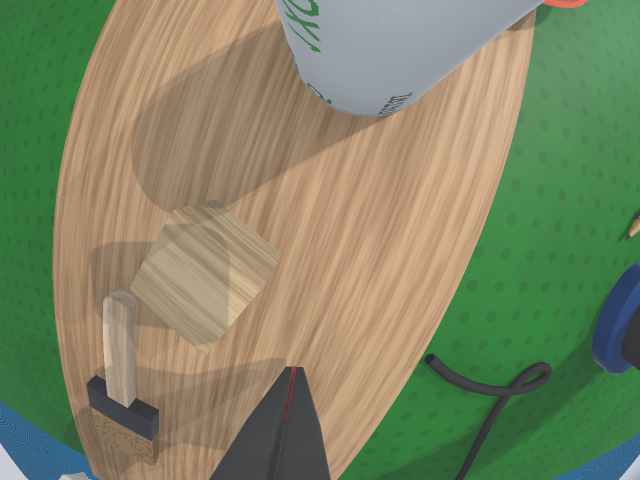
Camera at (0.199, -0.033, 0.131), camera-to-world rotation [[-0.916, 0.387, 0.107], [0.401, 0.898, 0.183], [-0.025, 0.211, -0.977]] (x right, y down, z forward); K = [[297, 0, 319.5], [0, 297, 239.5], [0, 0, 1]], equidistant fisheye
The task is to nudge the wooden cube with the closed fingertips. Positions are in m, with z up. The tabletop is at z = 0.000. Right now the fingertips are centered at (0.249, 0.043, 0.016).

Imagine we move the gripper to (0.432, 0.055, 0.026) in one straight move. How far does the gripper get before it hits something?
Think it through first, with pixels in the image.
Path of the gripper's tip: (294, 370) to (90, 432)
Height above the table: 0.016 m to 0.026 m
Nothing is in the way.
Answer: All the way

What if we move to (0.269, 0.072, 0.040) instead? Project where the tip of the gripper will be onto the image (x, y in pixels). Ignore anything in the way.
(279, 452)
